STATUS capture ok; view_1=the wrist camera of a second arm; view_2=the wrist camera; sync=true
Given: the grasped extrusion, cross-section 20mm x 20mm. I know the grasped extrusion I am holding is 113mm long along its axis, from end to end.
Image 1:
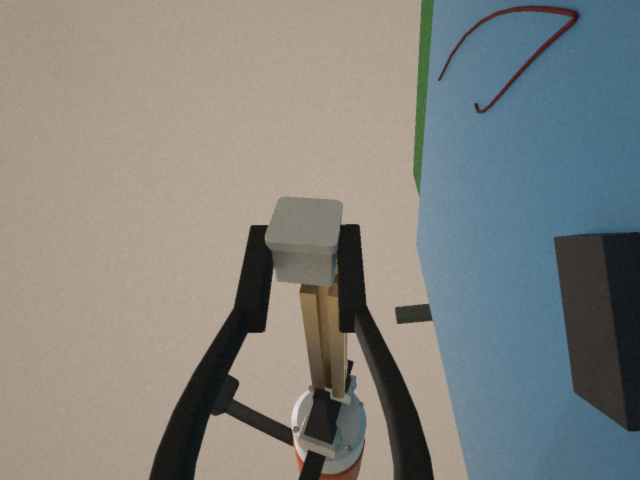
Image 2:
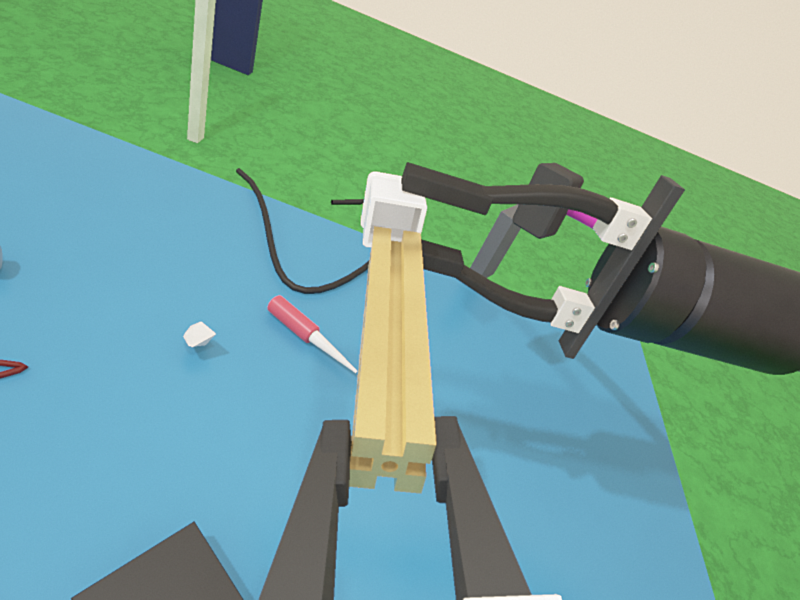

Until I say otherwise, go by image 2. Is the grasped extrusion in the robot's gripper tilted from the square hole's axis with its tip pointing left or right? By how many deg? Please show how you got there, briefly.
Tip at (393, 249)
50 mm back along its center line: (392, 317)
If it were straight, that would be at (397, 316)
The difference has a component of 5.0 px left
At about 2.8 px/mm, that's 5.0 / 2.8 = 1.8 mm
Its back end leans asin(1.8 / 50) = 2° that way, so its tip points right
Answer: 2° right
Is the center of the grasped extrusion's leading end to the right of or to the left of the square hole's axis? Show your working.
Tip at (393, 249), square hole at (394, 226)
Gap along the axis ≈ 7.6 mm
Pushed straight in, it lands at (393, 241)
Its miss has a component of 1.8 px left
Scale that way ≈ 2.24 px/mm
Offset = 1.8 / 2.24 = 0.8 mm
Answer: left
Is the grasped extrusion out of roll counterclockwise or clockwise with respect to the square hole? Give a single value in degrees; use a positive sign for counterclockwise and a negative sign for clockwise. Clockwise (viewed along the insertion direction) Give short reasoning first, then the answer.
Across its tip, its midline runs from (371, 246) to (416, 252)
Matched to the square hole, that would run from (371, 245) to (416, 253)
So it's rolled about 2° counterclockwise
Answer: 2
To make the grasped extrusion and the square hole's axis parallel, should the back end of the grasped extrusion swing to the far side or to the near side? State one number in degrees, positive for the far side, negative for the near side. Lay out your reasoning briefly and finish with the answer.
Tip at (393, 249)
50 mm back along its center line: (392, 317)
If it were straight, that would be at (397, 316)
The difference has a component of 1.3 px to the far side
At about 2.27 px/mm, that's 1.3 / 2.27 = 0.6 mm
Its back end leans asin(0.6 / 50) = 1° that way, so its tip points to the near side
Answer: -1
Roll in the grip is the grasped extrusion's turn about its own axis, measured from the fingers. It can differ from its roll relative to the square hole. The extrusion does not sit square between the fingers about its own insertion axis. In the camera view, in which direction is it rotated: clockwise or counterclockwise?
Clockwise
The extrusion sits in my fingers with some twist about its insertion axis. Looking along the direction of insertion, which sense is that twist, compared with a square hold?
Clockwise
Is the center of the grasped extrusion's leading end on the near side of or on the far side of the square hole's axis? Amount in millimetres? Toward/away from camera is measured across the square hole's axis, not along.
7.6 mm to the far side
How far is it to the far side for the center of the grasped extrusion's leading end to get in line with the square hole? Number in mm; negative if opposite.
-7.6
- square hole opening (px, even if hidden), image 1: (308, 262)
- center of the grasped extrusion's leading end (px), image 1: (325, 277)
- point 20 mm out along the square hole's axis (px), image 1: (309, 290)
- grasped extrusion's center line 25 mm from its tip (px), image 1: (326, 308)
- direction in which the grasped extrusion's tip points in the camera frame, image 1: [-0.04, -0.69, -0.72]
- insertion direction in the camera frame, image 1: [-0.02, -0.71, -0.70]
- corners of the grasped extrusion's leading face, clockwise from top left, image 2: (374, 226), (420, 232), (412, 272), (368, 266)
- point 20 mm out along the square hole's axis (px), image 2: (395, 247)
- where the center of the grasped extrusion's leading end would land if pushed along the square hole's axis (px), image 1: (324, 266)
